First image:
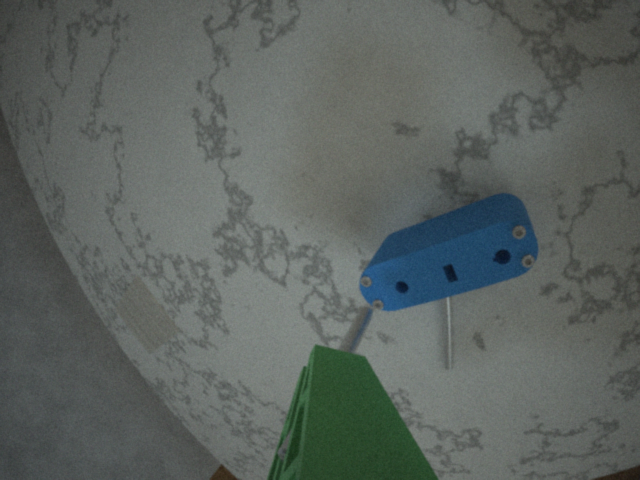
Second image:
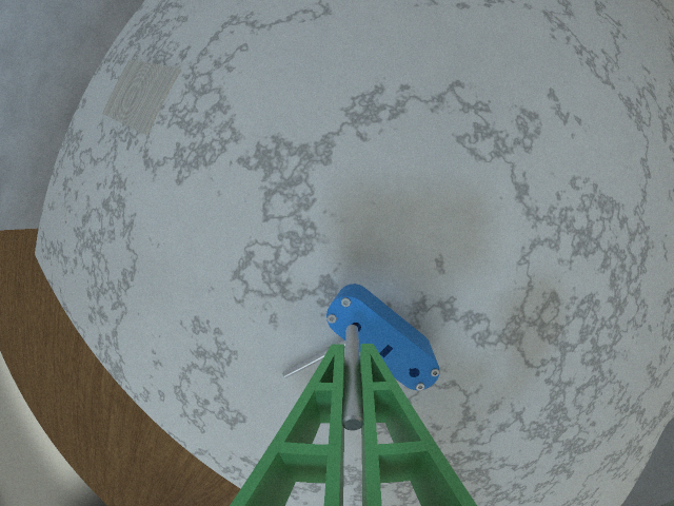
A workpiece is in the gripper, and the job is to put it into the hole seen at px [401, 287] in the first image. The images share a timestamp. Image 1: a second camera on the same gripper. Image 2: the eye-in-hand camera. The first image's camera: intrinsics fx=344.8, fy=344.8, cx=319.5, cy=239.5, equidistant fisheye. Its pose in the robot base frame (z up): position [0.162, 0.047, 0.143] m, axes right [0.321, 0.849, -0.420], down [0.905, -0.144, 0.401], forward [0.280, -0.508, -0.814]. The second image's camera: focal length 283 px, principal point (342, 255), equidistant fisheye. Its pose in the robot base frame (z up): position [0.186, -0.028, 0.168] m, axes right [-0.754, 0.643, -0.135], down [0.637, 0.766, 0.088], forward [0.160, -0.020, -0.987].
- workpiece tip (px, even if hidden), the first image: (366, 312)
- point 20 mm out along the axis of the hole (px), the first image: (388, 316)
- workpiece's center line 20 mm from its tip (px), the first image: (349, 345)
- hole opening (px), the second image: (355, 327)
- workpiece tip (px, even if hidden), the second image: (352, 329)
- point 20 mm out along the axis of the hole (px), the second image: (351, 341)
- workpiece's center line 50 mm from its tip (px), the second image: (352, 393)
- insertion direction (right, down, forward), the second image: [0.14, -0.09, 0.99]
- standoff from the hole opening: 24.8 mm
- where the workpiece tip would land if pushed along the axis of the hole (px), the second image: (357, 313)
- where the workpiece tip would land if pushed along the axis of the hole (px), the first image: (385, 277)

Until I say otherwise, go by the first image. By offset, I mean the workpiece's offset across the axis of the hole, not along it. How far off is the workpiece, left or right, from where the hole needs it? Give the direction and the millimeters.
7.8 mm left

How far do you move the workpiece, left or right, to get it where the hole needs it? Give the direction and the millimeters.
7.8 mm right

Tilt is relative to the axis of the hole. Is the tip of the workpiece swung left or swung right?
It's swung left.

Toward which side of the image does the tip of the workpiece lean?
Left

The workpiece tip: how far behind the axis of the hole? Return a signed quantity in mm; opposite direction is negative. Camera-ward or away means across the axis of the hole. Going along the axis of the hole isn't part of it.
-1.1

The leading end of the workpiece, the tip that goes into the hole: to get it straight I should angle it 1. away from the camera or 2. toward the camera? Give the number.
2

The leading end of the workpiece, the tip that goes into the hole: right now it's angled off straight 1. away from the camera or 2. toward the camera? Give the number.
1
